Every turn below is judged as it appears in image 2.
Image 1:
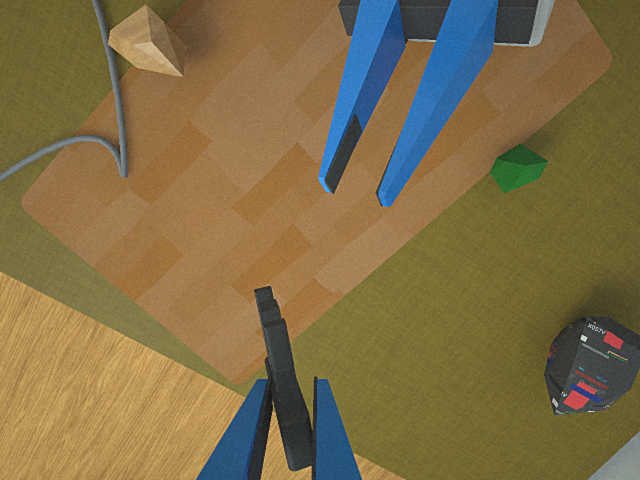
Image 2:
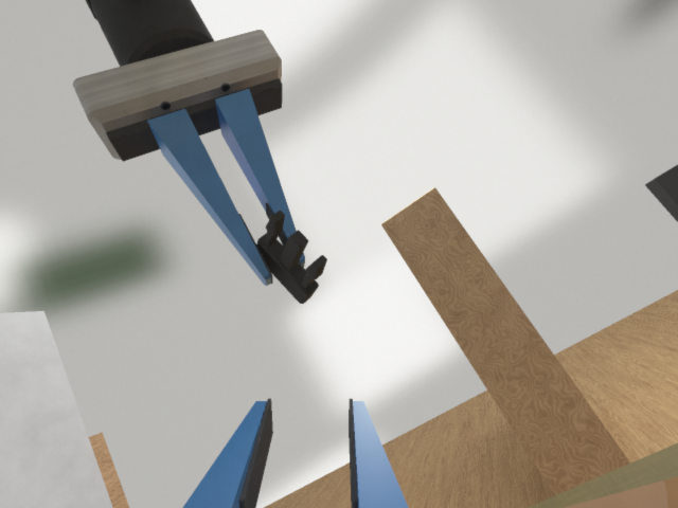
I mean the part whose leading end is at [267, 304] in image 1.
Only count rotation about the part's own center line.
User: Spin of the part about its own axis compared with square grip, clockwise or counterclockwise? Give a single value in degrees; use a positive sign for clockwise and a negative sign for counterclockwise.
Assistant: -15
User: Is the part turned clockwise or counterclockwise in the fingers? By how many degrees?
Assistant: Counterclockwise, 15°
